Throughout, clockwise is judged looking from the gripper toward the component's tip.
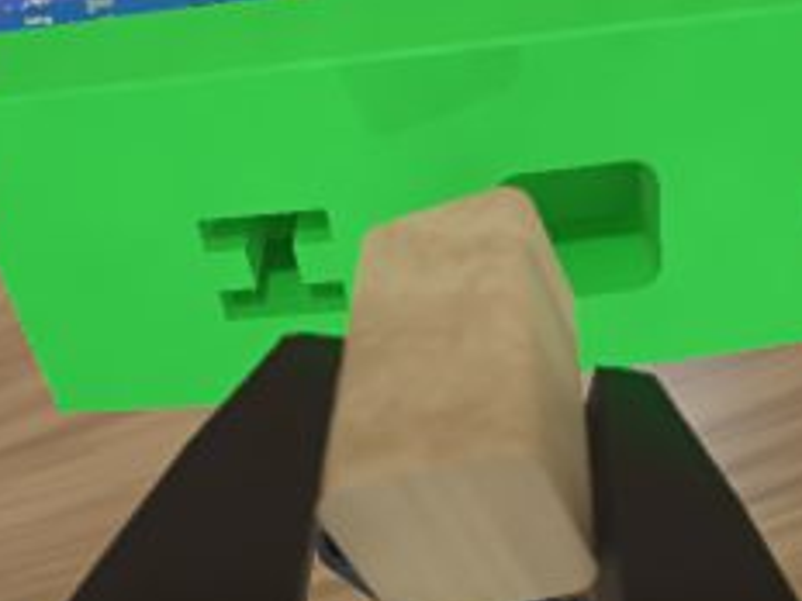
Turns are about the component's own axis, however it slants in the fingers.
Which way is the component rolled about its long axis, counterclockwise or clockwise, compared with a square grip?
counterclockwise
